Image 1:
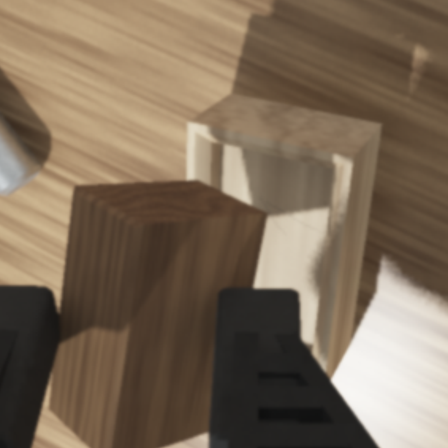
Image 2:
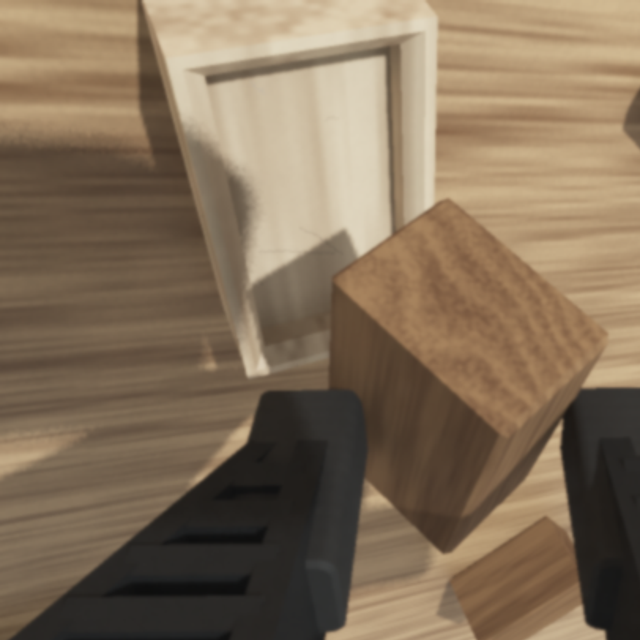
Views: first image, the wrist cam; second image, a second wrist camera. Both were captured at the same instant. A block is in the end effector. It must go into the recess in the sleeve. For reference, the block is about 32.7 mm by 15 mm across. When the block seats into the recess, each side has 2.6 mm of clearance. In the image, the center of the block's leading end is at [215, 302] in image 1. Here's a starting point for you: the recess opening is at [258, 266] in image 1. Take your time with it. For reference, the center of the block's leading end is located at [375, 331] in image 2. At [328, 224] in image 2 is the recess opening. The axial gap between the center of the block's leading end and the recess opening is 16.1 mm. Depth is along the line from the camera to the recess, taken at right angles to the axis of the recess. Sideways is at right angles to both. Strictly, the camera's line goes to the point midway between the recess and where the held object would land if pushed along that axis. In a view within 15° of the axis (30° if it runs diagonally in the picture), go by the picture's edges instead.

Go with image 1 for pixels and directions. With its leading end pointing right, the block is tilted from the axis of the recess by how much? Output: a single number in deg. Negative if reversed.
28
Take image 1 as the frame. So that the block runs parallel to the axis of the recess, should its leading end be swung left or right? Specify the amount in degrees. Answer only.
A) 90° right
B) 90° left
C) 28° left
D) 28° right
C
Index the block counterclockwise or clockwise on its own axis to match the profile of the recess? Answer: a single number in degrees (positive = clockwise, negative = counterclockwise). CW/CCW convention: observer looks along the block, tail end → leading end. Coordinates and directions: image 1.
1
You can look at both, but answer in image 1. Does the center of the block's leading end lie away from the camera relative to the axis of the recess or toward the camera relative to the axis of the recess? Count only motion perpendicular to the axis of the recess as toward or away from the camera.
toward
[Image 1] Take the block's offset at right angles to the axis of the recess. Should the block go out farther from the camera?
Yes
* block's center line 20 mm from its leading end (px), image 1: [96, 325]
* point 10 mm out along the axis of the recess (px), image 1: [233, 296]
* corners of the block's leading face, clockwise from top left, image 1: [202, 184], [267, 215], [227, 419], [170, 376]
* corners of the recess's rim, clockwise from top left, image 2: [208, 86], [407, 53], [410, 319], [268, 356]
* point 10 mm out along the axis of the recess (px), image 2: [355, 279]
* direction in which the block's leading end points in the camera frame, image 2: [-0.72, -0.66, 0.20]
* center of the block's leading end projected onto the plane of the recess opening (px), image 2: [331, 241]
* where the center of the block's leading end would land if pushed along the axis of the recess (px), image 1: [258, 253]
